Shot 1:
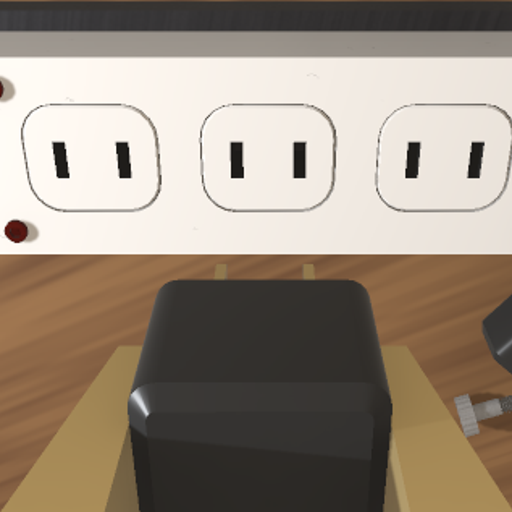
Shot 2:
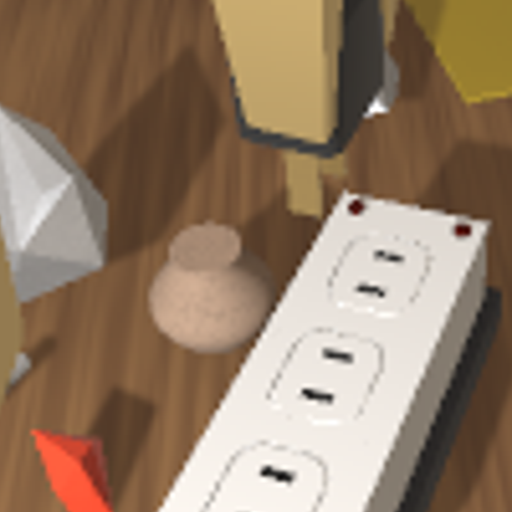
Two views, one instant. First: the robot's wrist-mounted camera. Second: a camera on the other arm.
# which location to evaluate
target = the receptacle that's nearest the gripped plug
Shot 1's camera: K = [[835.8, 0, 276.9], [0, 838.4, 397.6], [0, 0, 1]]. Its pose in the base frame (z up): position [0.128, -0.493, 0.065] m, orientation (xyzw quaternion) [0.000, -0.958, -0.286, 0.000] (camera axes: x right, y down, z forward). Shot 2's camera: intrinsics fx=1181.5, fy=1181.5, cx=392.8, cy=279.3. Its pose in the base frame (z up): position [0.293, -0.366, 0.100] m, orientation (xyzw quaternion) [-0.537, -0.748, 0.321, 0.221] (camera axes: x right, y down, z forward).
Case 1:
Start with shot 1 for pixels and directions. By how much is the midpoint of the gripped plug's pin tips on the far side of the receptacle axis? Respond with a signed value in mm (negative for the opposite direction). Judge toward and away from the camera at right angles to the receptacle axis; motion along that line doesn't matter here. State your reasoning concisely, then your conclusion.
Shot 1: tip at [265, 283], receptacle at [268, 160]
Shot 2: tip at [319, 192], receptacle at [327, 375]
Let g be the gap along the axis, d the offset away from shot 1's camera, and s the offset to the right in shot 1
s ≈ 0.0 mm
In shot 1 it looks 17.5 mm out along the axis: 0.3 g + 0.95 d = 17.5
In shot 2 it looks 35.7 mm out along the axis: 0.66 g - 0.34 d + 0.67 s = 35.7
Solving: g = 54.7 mm, d = 1.2 mm
Final answer: 1.2

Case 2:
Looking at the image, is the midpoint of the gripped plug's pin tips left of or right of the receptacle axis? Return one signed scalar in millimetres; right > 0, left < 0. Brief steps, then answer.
Tip at [265, 283], receptacle at [268, 160]
Gap along the axis ≈ 54.5 mm
Pushed straight in, it lands at [268, 166]
Its miss has a component of 0.2 px right
Scale that way ≈ 4.94 px/mm
Offset = 0.2 / 4.94 = 0.0 mm
Final answer: 0.0

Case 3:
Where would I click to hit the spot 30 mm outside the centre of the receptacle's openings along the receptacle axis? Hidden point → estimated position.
[266, 214]

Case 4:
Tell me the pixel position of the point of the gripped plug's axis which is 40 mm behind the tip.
[261, 442]

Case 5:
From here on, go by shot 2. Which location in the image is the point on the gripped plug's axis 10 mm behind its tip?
[316, 152]

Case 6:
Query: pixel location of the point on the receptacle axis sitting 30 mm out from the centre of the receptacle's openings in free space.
[320, 281]

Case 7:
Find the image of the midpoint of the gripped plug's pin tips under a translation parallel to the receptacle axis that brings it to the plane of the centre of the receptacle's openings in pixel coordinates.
[333, 376]

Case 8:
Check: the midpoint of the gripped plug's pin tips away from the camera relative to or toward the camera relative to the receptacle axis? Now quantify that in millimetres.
toward, 0.5 mm

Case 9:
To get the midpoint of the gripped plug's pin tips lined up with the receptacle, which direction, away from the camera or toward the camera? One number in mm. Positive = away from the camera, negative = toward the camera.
0.5
